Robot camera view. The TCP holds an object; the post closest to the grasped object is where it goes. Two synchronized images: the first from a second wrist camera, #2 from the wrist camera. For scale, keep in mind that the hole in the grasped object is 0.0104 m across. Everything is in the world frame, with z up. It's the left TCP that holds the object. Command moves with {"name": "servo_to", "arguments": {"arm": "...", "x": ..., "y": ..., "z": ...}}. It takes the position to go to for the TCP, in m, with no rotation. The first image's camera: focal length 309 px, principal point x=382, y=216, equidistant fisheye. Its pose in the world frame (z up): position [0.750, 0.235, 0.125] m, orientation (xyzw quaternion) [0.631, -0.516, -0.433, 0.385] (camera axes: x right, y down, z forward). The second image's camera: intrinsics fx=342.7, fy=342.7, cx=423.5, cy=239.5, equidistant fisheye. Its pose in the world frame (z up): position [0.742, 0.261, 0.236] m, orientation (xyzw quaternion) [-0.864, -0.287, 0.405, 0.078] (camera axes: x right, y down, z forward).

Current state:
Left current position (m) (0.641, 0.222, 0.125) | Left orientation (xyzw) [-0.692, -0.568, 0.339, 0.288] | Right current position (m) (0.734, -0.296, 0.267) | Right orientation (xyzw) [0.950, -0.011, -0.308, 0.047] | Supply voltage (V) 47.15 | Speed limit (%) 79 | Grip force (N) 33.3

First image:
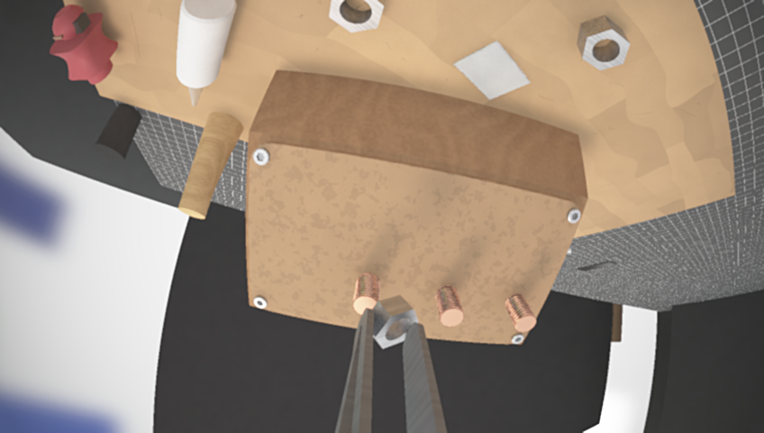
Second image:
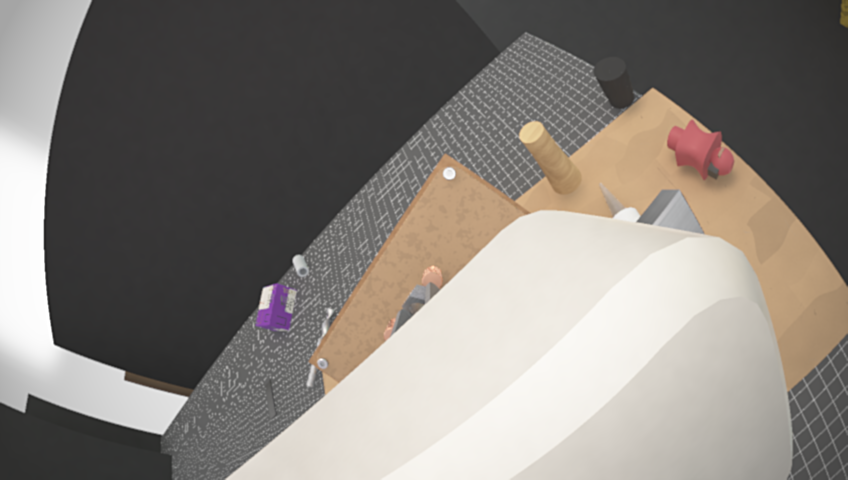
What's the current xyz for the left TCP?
(0.641, 0.222, 0.125)
